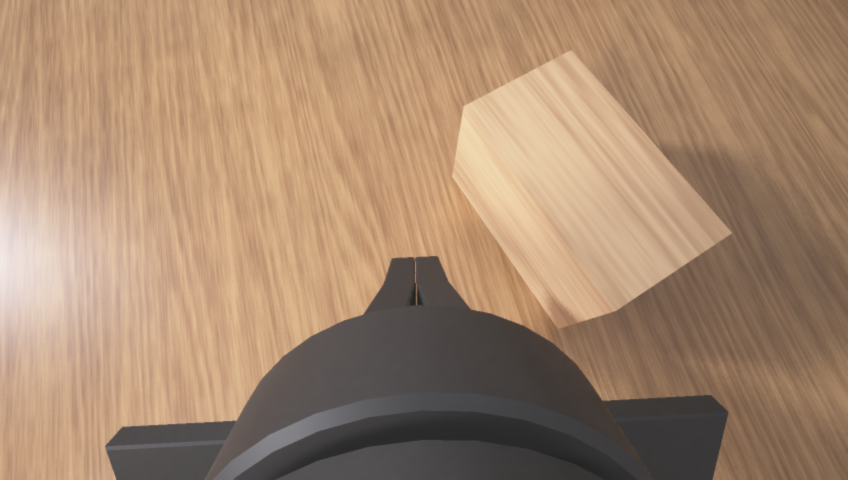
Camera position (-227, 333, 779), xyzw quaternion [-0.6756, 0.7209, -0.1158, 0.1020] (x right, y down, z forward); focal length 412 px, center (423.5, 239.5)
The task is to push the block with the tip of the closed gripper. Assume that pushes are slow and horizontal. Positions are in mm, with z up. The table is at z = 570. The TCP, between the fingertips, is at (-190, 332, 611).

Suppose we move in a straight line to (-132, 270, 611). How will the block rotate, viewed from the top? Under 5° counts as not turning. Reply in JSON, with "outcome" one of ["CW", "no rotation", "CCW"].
{"outcome": "CW"}

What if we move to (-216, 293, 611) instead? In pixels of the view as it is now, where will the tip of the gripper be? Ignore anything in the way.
(519, 336)

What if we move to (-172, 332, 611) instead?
(413, 236)
